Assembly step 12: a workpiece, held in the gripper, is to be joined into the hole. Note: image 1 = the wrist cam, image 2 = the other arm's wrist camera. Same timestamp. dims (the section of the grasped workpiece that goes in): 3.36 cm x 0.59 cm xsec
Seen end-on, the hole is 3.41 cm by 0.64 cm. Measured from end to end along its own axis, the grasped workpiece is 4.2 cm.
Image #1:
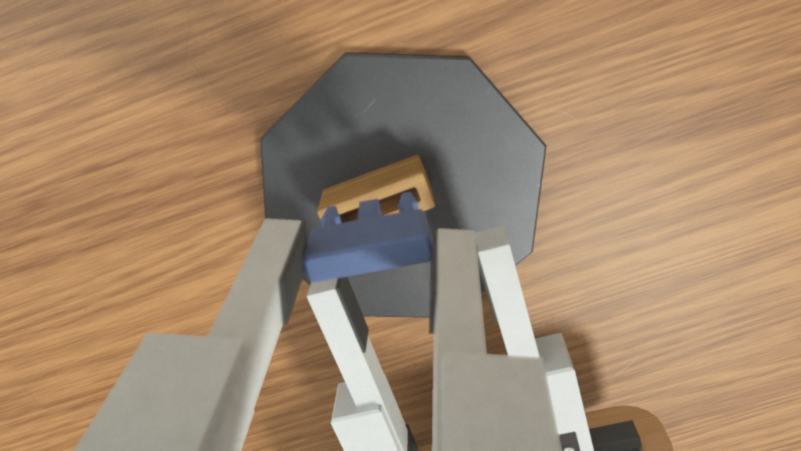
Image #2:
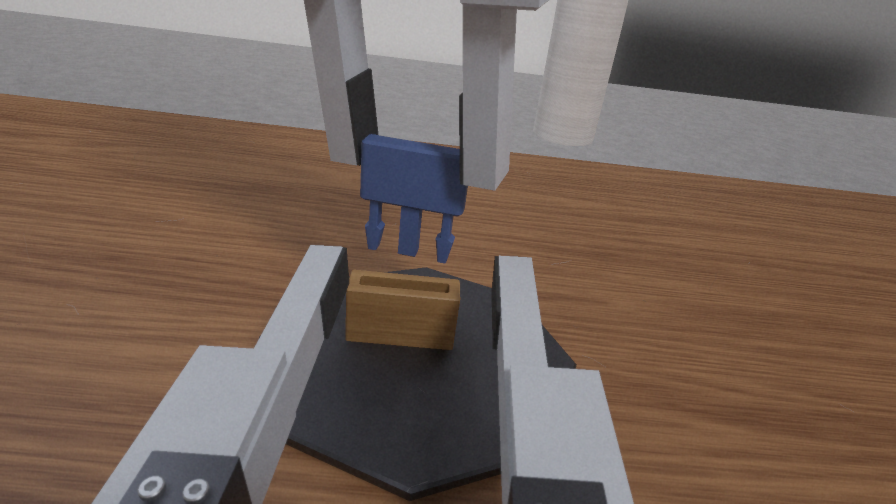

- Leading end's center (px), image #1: x=370, y=207
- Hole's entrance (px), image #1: x=376, y=209
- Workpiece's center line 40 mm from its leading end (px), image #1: x=368, y=256
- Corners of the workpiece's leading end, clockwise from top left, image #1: x=326, y=207, x=410, y=191, x=413, y=207, x=330, y=222
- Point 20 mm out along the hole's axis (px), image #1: x=375, y=230
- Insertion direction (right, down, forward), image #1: [-0.03, -0.39, 0.92]
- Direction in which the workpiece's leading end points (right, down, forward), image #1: [-0.03, -0.39, 0.92]
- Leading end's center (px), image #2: x=408, y=252
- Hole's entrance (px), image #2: x=404, y=284
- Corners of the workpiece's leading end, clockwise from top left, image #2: x=372, y=241, x=448, y=256, x=445, y=263, x=367, y=248
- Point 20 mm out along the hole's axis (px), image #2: x=408, y=238
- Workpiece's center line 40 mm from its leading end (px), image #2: x=416, y=151
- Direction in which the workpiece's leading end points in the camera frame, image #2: [-0.11, 0.86, 0.49]
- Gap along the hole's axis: 10.9 mm
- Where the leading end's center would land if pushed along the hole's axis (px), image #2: x=406, y=276
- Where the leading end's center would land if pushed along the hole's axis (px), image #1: x=370, y=196
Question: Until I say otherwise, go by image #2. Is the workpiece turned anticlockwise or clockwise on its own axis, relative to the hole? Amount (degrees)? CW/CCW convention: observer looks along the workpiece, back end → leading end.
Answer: Clockwise, 10°
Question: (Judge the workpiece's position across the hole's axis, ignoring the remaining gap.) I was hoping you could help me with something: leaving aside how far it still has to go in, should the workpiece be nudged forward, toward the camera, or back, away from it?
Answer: forward
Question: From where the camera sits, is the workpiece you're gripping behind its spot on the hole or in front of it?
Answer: Behind
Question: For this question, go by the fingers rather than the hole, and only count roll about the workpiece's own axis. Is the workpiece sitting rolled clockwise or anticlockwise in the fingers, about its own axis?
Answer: Anticlockwise
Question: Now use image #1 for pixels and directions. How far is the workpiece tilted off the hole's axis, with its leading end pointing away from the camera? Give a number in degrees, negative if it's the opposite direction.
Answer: 0
